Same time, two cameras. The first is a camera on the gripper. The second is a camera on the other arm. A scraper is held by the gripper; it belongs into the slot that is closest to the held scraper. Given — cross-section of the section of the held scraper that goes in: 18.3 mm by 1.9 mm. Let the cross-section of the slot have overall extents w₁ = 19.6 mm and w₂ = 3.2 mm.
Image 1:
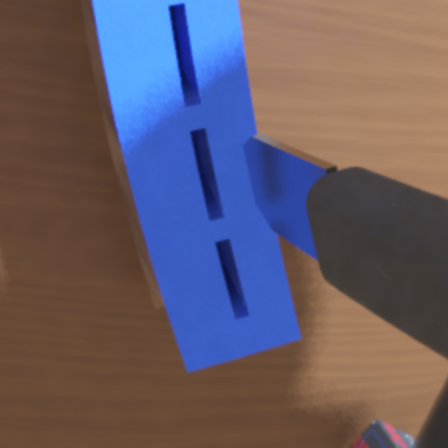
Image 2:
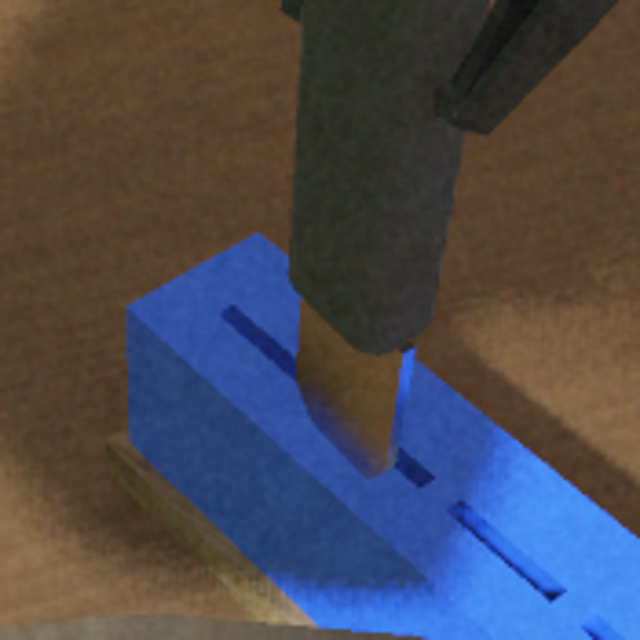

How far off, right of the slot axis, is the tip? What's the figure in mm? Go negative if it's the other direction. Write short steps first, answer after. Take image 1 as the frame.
Tip at [251, 174], slot at [207, 175]
Gap along the axis ≈ 4.7 mm
Pushed straight in, it lands at [245, 165]
Its miss has a component of 38.7 px right
Scale that way ≈ 4.95 px/mm
Offset = 38.7 / 4.95 = 7.8 mm
Answer: +7.8

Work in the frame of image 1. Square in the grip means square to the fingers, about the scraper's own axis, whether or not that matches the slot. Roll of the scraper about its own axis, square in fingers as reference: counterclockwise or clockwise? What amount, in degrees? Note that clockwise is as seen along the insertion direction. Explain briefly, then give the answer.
Across its tip, its midline runs from [244, 144] to [257, 202]
Square in the fingers, that would run from [244, 144] to [258, 202]
So it's rolled about 1° clockwise
Answer: clockwise, 1 degree

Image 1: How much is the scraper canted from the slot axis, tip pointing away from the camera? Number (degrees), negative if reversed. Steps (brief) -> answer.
Tip at [251, 174]
50 mm back along its center line: [380, 244]
If it were straight, that would be at [342, 309]
The difference has a component of 31.2 px closer to the camera
At about 5.85 px/mm, that's 31.2 / 5.85 = 5.3 mm
Its rear end leans asin(5.3 / 50) = 6° that way, so its tip points farther from the camera
Answer: +6
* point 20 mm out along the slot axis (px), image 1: [229, 220]
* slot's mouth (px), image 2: [379, 441]
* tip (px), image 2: [341, 448]
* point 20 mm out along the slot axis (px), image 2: [390, 346]
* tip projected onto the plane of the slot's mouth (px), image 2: [339, 470]

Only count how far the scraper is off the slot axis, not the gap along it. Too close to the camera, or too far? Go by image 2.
Too close.

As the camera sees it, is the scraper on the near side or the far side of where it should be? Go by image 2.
the near side

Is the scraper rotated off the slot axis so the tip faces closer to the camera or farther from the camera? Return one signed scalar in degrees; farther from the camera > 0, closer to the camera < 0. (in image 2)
+12

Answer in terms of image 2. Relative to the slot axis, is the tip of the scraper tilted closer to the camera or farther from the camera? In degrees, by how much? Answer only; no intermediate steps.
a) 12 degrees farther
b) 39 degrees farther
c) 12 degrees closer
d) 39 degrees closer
a
